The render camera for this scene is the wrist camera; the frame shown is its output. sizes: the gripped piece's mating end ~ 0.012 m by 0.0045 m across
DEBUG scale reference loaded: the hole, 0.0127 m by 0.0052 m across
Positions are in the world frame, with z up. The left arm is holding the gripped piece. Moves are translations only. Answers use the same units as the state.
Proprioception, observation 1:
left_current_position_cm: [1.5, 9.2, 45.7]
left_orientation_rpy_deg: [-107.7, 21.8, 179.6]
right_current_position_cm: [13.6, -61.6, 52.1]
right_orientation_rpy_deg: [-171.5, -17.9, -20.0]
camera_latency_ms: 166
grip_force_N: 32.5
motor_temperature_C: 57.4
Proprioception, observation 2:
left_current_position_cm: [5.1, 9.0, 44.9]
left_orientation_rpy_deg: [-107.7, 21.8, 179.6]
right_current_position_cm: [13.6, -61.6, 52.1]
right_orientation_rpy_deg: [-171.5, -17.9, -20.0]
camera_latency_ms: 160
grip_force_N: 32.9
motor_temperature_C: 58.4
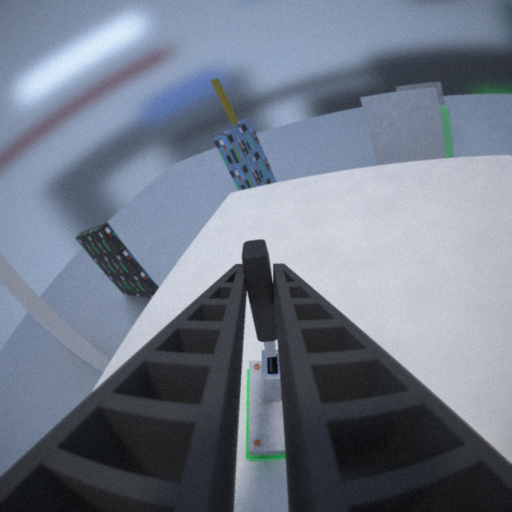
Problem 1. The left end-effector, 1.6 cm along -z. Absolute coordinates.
[5.1, 9.0, 43.3]
